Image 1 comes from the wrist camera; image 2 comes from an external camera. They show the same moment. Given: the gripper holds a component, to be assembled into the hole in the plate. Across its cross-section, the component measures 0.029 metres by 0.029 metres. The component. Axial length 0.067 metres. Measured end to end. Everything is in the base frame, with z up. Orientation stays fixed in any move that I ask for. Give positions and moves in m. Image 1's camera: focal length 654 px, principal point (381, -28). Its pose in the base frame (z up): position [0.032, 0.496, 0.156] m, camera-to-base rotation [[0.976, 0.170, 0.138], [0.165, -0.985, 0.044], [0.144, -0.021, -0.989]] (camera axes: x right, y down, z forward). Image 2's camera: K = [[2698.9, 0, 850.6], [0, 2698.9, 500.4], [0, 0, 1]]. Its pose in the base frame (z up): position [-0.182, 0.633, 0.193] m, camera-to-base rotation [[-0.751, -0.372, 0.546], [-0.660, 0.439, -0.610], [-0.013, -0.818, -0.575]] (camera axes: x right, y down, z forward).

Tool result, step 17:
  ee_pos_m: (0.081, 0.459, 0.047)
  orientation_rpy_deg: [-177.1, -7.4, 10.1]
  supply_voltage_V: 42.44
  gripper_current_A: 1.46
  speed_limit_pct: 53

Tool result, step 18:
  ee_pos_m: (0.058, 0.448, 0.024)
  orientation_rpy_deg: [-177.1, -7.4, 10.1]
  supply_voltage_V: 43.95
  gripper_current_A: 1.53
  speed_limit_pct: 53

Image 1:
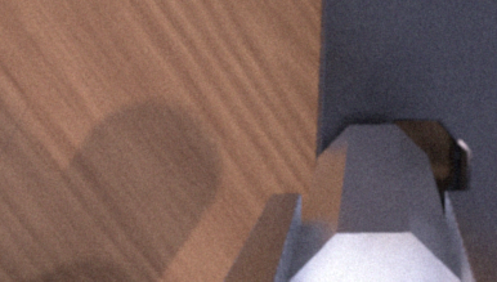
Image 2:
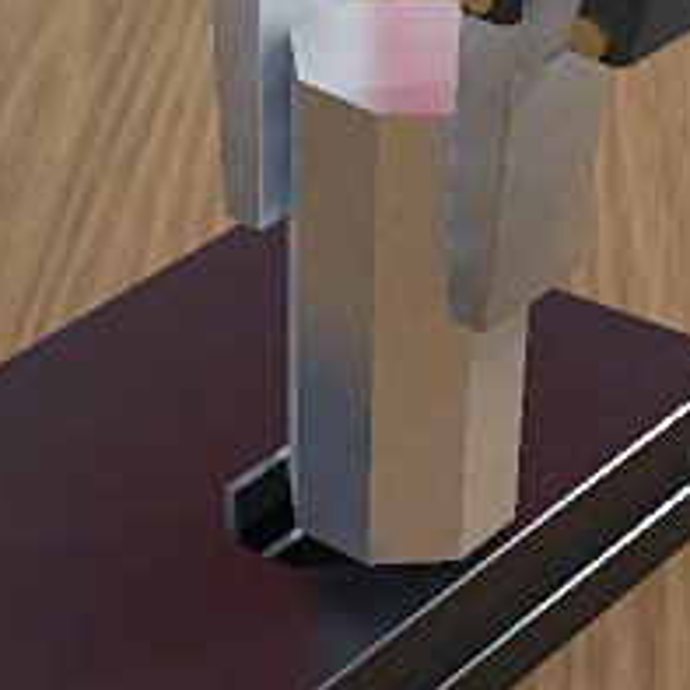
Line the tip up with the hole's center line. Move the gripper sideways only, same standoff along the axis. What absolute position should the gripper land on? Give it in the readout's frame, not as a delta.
(0.071, 0.449, 0.024)
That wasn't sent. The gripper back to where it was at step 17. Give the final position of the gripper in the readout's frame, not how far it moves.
(0.081, 0.459, 0.047)
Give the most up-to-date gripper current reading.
1.53 A
